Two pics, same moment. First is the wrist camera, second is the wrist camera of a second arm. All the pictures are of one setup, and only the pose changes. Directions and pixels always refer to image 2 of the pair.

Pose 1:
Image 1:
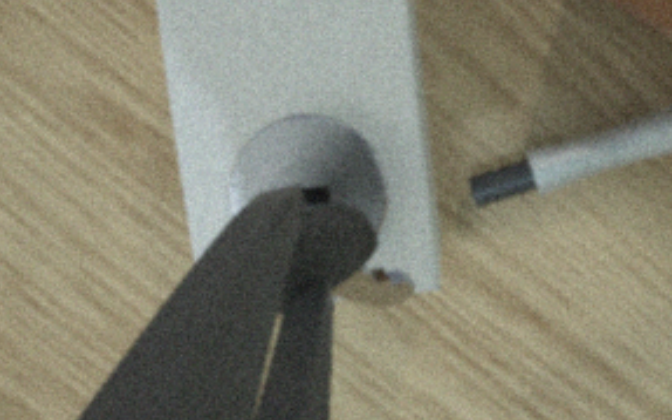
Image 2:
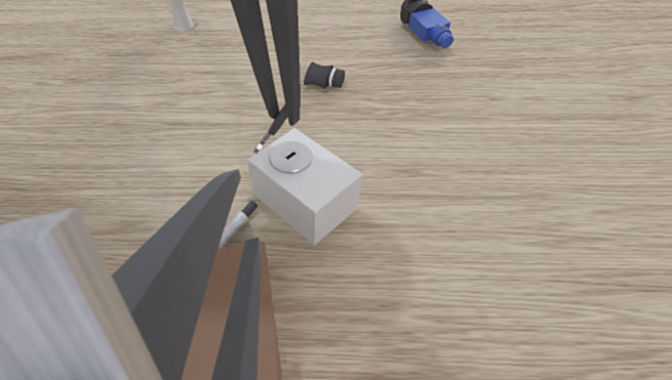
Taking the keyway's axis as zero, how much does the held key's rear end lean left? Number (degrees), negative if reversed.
-32

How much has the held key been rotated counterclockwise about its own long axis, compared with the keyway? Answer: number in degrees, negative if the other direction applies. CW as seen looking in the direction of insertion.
+30

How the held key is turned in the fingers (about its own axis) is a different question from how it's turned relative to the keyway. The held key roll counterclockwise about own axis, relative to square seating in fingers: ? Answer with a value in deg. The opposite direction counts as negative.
+32

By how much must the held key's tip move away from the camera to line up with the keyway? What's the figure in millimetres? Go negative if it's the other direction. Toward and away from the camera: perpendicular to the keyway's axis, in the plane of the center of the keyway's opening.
-6

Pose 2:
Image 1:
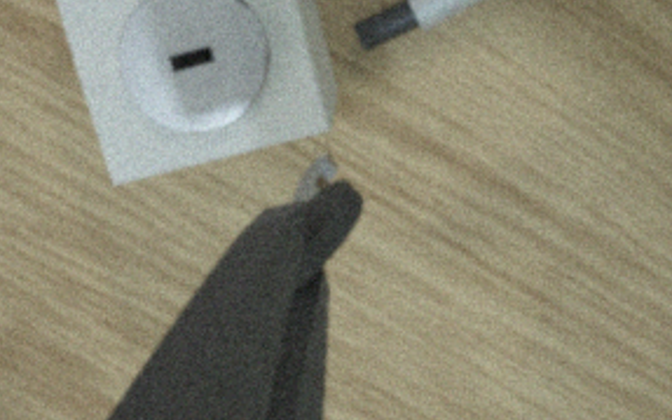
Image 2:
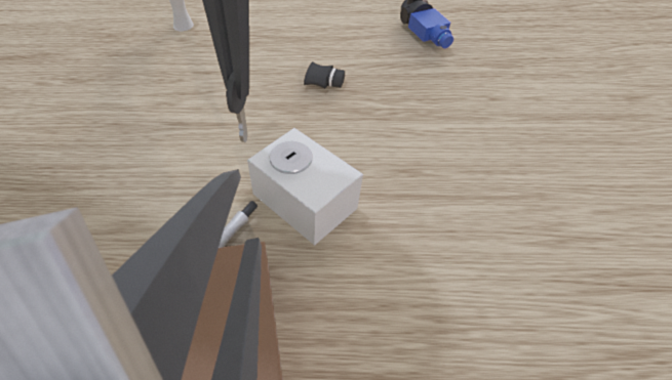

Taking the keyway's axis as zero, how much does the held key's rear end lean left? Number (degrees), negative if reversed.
-1

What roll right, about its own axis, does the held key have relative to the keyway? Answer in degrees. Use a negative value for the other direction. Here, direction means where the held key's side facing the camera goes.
+30

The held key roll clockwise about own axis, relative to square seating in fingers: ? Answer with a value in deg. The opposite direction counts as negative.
-30

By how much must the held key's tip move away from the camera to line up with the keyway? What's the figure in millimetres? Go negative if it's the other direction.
-6
